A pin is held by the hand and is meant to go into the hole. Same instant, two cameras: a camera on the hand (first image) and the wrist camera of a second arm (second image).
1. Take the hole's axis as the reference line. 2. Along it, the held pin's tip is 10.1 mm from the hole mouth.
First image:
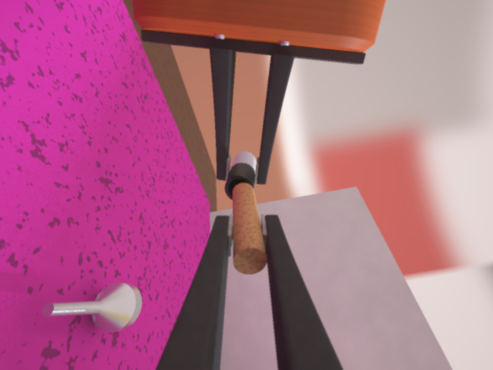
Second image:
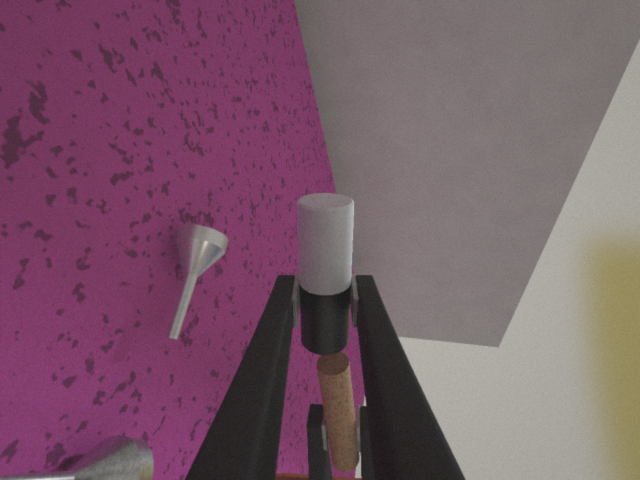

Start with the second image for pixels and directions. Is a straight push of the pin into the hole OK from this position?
Not yet. Swing the pin's back end 7 deg left, pivoting on its tip. Move the pin 3 mm left and 2 mm away from the camera. Then push it straight in.
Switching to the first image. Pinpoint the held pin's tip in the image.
[243, 192]
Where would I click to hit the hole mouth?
[239, 189]
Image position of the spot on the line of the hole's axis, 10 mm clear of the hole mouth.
[237, 195]
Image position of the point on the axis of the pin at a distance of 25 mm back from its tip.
[245, 214]
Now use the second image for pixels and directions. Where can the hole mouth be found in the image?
[324, 338]
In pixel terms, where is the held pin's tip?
[332, 362]
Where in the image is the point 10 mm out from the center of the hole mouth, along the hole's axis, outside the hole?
[324, 358]
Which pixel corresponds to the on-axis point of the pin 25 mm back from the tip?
[338, 405]
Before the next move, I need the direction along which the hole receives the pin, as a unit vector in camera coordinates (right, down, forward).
[0.00, -0.92, -0.39]
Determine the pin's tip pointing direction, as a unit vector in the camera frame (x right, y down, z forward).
[-0.11, -0.91, -0.40]
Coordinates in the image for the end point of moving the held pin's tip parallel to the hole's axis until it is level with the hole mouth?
[333, 342]
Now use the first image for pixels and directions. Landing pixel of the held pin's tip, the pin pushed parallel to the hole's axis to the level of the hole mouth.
[244, 186]
